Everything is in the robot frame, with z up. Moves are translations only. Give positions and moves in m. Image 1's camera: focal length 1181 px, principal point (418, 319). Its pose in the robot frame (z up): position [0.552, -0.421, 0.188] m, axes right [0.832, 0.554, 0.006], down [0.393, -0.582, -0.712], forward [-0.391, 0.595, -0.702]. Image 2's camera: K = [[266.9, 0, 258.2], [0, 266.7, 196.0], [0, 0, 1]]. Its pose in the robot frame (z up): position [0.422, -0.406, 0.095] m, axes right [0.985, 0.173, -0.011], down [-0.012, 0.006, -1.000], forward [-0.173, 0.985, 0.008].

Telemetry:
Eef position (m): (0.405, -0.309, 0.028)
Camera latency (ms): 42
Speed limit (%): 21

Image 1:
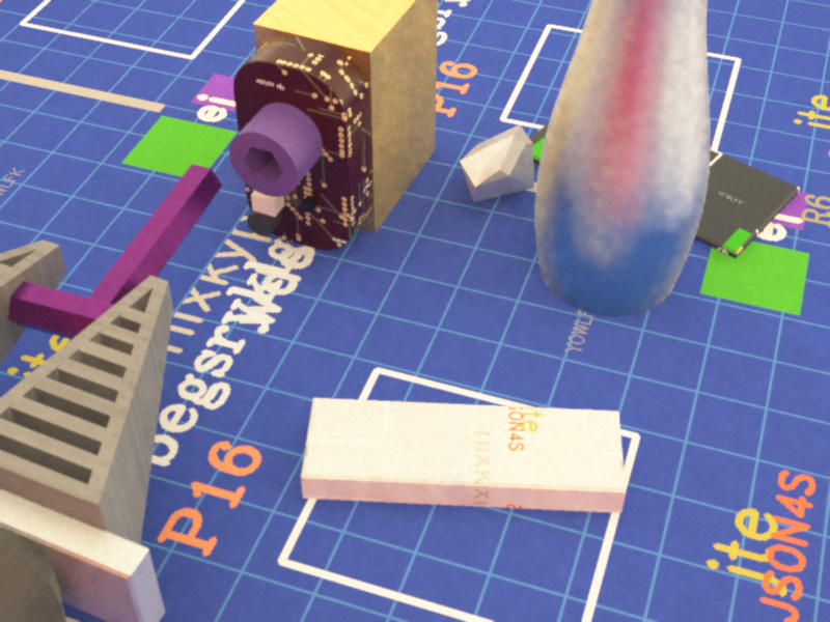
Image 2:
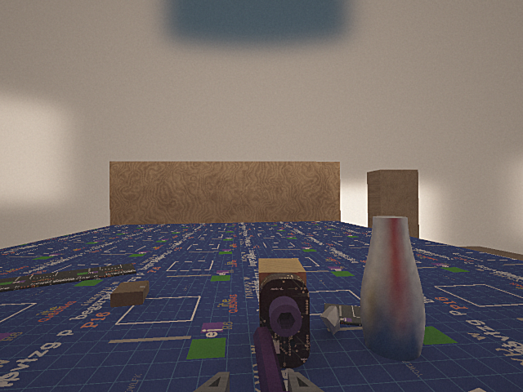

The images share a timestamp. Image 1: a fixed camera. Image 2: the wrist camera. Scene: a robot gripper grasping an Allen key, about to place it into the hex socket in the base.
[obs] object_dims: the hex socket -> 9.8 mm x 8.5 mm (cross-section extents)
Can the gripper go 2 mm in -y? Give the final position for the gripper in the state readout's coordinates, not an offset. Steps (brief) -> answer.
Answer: Now at (0.405, -0.309, 0.028)
Move by (0.000, -0.002, 0.000)
x: 0.405 + 0.000 = 0.405
y: -0.309 - 0.002 = -0.311
z: 0.028 + 0.000 = 0.028
Answer: (0.405, -0.311, 0.028)
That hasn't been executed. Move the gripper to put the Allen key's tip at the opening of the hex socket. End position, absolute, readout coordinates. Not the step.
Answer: (0.416, -0.302, 0.032)
